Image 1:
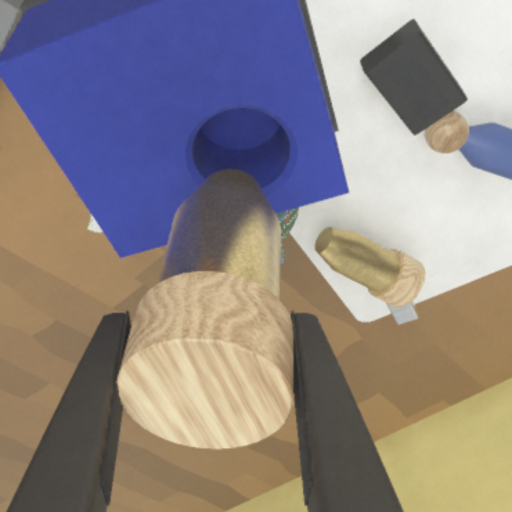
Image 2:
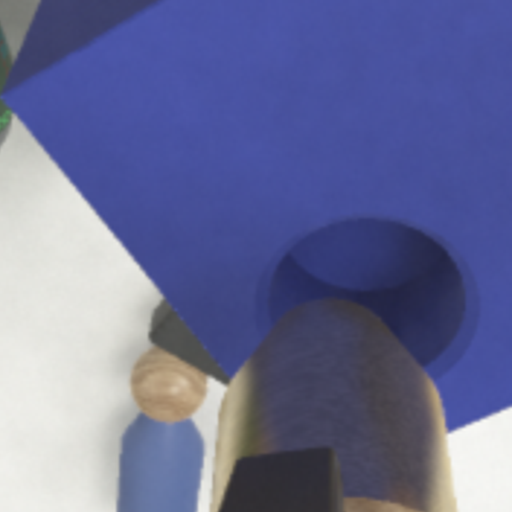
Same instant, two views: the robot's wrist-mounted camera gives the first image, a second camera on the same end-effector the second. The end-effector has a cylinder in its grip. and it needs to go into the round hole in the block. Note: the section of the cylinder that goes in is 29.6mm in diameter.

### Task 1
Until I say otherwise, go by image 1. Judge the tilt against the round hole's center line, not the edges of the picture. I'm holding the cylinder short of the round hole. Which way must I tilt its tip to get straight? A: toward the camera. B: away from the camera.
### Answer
A
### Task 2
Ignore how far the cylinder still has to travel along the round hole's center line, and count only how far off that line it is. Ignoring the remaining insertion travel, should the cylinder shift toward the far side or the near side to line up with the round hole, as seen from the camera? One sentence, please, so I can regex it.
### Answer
It should shift toward the near side.
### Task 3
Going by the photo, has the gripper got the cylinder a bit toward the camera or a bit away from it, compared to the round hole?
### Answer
A bit away from the camera, 4.8 mm.
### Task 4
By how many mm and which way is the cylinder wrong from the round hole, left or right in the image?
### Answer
3.3 mm left
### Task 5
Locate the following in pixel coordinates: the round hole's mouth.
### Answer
[241, 156]
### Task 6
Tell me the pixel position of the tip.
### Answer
[231, 196]
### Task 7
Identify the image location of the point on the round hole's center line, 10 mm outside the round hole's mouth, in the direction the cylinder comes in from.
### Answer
[241, 175]
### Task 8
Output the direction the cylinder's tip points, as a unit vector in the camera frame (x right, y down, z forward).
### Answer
[0.08, -0.67, 0.74]
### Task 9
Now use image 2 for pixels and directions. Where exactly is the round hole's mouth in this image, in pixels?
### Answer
[367, 312]
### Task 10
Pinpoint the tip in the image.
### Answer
[329, 355]
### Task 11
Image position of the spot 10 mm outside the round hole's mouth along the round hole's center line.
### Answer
[367, 353]
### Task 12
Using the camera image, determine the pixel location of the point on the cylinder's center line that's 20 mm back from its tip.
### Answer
[331, 439]
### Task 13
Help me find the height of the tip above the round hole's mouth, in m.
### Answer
0.0134 m
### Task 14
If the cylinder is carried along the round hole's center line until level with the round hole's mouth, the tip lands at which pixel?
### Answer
[331, 300]
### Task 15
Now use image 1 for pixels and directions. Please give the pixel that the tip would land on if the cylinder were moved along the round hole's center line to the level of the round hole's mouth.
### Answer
[231, 170]
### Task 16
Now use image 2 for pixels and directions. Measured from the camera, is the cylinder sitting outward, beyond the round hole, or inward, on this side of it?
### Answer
Inward
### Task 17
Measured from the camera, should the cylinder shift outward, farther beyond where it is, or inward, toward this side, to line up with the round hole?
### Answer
Outward
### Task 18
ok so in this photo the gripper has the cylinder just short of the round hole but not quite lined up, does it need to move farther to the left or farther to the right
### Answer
farther to the right
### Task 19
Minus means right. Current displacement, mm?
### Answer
5.4 mm
